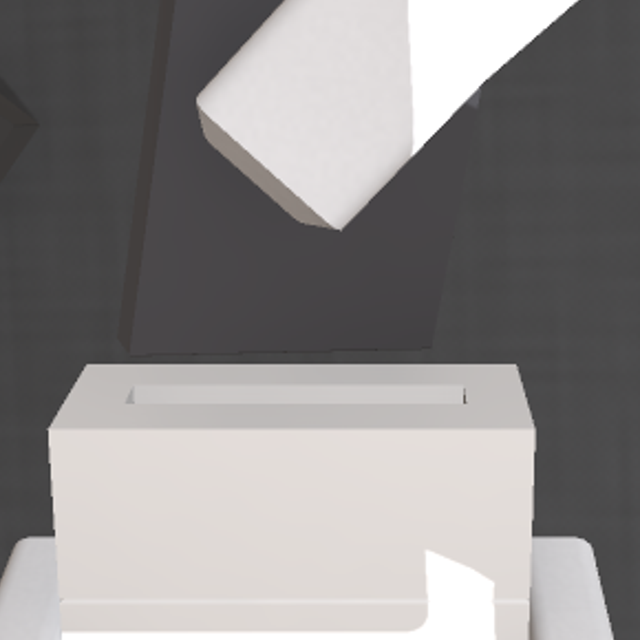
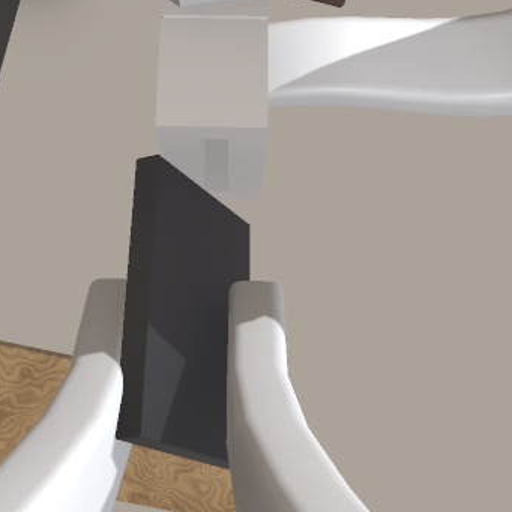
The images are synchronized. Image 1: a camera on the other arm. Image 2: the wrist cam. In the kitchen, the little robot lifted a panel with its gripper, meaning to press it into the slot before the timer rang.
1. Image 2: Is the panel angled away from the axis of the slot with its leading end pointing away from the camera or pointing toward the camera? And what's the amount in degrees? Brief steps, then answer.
If it were straight, the panel would be seen about 76° from end-on
It's seen about 67° from end-on
Its rear end leans 76 - 67 = 9° toward the camera, so its leading end points away from the camera
=> away, 9°
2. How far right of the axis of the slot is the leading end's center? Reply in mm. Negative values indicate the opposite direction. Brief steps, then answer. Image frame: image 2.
Leading end at [197, 193], slot at [214, 167]
Gap along the axis ≈ 3.6 mm
Pushed straight in, it lands at [198, 170]
Its miss has a component of 16.0 px left
Scale that way ≈ 6.6 px/mm
Offset = 16.0 / 6.6 = 2.4 mm
=> -2.4
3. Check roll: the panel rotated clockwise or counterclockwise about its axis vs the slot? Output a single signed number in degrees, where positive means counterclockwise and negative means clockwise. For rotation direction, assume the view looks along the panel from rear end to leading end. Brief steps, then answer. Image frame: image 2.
Across its leading end, its midline runs from [187, 195] to [208, 191]
Matched to the slot, that would run from [185, 193] to [209, 193]
So it's rolled about 27° counterclockwise
=> 27
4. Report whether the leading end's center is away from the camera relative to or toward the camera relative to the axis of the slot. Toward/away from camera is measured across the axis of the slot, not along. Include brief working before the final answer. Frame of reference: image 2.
Image 2: leading end at [197, 193], slot at [214, 167]
Image 1: leading end at [281, 345], slot at [296, 394]
Let g be the gap along the axis, d the offset away from image 2's camera, and s the offset to the right in image 2
s ≈ -2.4 mm
In image 2 it looks 3.9 mm out along the axis: 0.96 g + 0.26 d = 3.9
In image 1 it looks -1.3 mm across the axis (right is positive): -0.99 d - 0.1 s = -1.3
Solving: g = 3.6 mm, d = 1.6 mm
=> away
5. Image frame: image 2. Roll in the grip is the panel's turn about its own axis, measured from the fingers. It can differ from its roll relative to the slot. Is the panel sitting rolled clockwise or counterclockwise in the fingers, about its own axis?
counterclockwise
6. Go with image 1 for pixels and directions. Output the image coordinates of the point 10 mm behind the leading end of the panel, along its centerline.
[298, 238]
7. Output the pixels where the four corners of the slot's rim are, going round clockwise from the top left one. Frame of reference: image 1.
[133, 385], [463, 385], [466, 404], [124, 404]
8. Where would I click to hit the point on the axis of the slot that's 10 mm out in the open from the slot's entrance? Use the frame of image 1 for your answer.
[295, 285]
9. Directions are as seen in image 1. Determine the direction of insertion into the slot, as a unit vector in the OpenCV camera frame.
[0.00, 0.97, 0.24]
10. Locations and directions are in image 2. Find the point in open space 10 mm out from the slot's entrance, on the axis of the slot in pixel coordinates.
[212, 234]
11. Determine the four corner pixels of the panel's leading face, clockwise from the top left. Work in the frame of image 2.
[136, 158], [158, 153], [250, 224], [230, 227]
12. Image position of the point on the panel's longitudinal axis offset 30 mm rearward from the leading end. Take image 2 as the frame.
[189, 404]
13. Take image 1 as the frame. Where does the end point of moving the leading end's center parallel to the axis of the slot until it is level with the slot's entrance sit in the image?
[282, 383]
